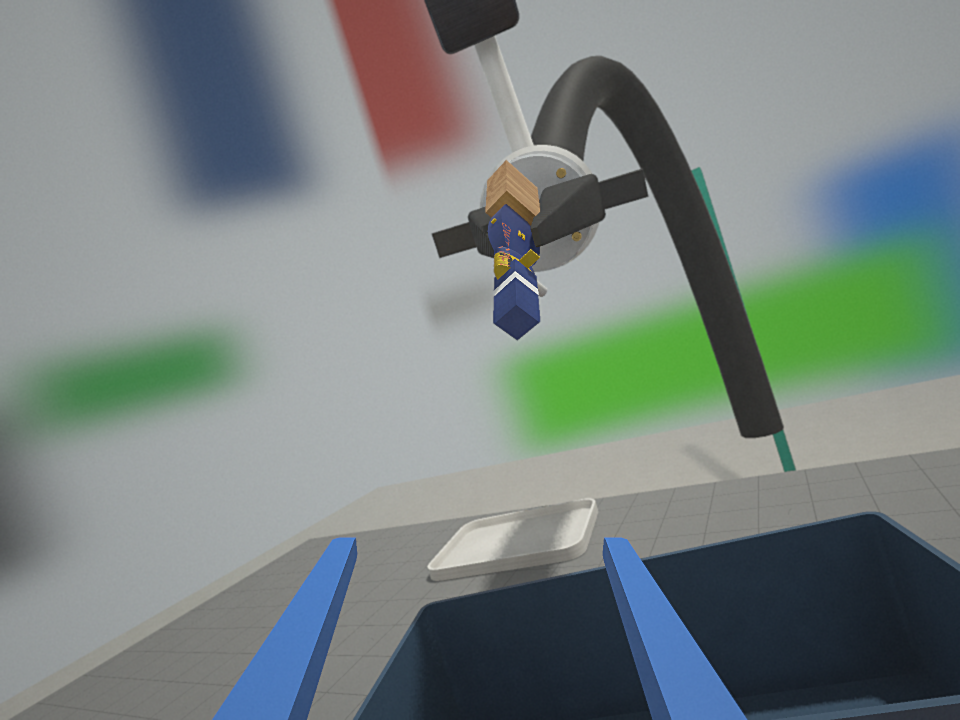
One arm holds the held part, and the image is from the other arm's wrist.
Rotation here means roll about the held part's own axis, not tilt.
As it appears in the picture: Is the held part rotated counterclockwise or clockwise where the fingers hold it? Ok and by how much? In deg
Counterclockwise, 30°
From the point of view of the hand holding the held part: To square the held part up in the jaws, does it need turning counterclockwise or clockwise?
Counterclockwise
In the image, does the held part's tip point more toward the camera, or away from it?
Toward
